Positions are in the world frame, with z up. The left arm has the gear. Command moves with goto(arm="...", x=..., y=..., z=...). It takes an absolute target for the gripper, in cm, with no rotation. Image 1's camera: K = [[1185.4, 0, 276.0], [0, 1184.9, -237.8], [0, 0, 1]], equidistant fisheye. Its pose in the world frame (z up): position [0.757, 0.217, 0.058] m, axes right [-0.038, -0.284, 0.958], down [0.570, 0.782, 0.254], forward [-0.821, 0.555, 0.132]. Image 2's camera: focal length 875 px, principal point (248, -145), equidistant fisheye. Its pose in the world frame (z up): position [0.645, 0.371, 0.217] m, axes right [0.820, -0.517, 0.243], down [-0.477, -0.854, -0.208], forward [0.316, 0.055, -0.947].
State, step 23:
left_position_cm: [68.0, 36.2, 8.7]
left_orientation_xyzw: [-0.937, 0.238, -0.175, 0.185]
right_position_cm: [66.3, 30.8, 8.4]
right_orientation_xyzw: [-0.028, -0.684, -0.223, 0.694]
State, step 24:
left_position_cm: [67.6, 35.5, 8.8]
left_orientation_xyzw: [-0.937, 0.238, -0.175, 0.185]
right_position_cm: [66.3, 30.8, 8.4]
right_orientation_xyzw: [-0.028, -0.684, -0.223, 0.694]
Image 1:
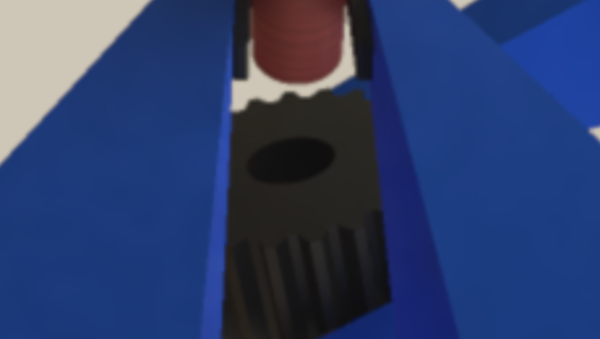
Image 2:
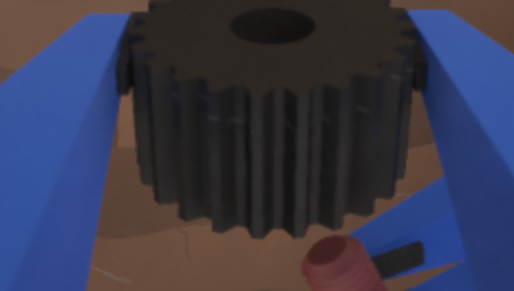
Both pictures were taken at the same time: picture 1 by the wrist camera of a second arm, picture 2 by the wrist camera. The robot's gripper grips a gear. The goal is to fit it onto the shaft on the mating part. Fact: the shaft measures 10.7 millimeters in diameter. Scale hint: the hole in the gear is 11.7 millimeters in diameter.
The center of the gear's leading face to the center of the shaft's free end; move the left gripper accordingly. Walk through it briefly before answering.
Now at [67.6, 35.5, 8.8]
Move by [0.0, -1.9, -0.5]
x: 67.6 + 0.0 = 67.6
y: 35.5 - 1.9 = 33.6
z: 8.8 - 0.5 = 8.3
So: goto(arm="left", x=67.6, y=33.6, z=8.3)
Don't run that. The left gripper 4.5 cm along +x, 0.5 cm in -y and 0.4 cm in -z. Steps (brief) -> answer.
Now at [67.6, 35.5, 8.8]
Move by [4.5, -0.5, -0.4]
x: 67.6 + 4.5 = 72.1
y: 35.5 - 0.5 = 35.0
z: 8.8 - 0.4 = 8.4
So: goto(arm="left", x=72.1, y=35.0, z=8.4)
